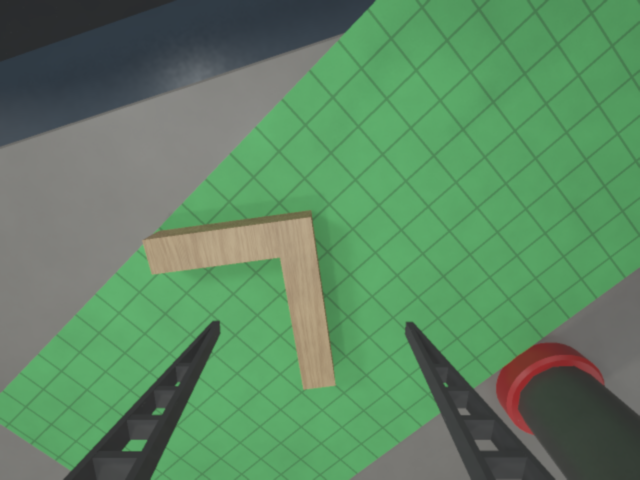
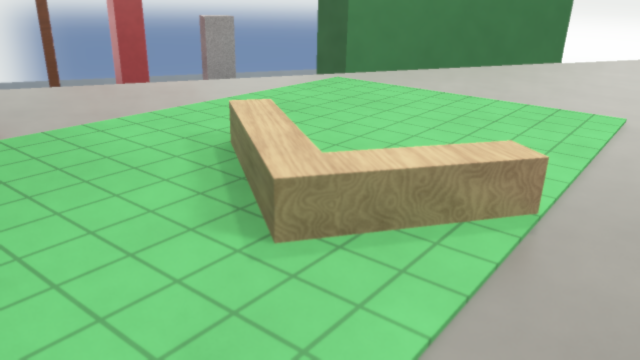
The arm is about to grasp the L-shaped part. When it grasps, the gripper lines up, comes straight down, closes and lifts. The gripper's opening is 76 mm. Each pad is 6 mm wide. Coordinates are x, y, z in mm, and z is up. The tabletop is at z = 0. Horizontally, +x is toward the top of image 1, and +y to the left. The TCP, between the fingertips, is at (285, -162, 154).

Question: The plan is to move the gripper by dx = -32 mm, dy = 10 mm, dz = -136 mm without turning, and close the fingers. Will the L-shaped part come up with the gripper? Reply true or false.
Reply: true

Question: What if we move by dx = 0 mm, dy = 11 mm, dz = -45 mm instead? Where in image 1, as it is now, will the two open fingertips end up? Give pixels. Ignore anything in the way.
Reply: (222, 283) and (364, 284)
